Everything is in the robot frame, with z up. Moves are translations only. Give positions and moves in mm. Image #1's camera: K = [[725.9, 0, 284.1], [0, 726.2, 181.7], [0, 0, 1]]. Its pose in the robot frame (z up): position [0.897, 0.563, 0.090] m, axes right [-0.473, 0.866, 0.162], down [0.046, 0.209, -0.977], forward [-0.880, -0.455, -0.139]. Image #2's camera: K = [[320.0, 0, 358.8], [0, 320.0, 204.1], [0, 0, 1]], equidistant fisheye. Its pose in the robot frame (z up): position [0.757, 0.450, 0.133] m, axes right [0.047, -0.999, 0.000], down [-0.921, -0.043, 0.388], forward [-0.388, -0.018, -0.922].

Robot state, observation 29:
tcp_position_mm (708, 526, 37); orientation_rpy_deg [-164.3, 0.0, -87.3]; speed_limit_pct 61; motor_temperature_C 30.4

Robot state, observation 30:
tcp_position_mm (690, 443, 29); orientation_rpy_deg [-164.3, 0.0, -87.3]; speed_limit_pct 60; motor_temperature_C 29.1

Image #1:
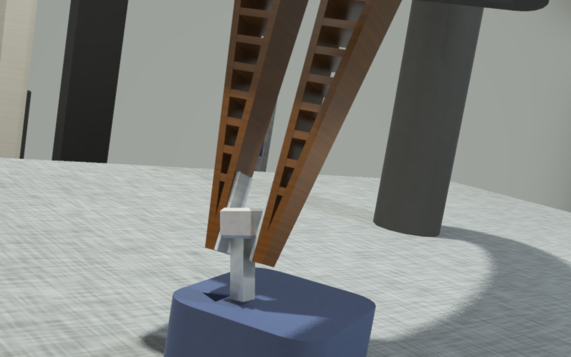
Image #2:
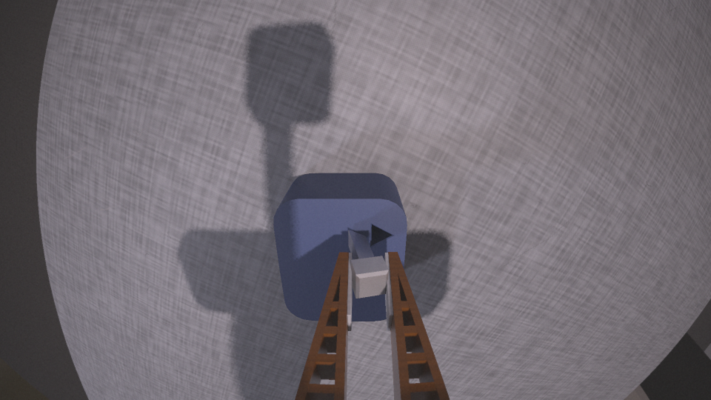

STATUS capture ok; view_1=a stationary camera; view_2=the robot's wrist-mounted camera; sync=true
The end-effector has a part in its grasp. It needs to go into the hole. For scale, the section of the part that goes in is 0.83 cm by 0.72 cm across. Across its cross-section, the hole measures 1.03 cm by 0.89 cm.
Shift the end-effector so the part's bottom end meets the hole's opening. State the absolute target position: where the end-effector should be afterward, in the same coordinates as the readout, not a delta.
(690, 433, 28)
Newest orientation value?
[-164.3, 0.0, -87.3]
